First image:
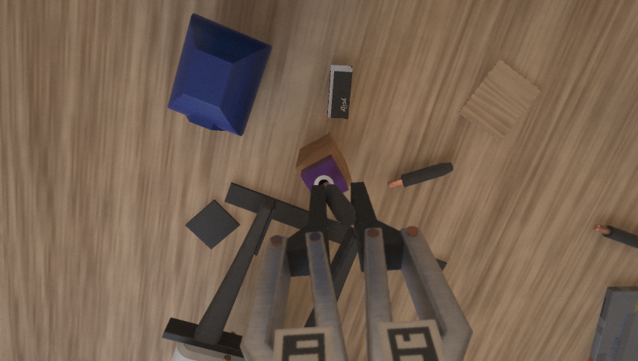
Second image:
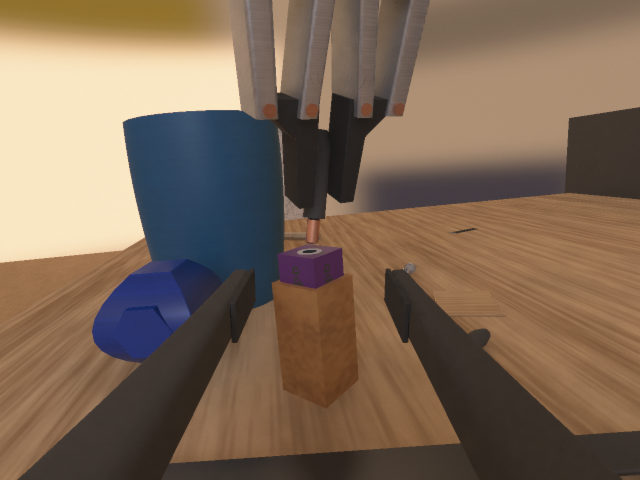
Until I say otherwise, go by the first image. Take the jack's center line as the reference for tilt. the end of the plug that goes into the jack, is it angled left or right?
left
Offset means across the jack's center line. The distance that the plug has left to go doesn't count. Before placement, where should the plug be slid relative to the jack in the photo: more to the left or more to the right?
It should be slid more to the left.
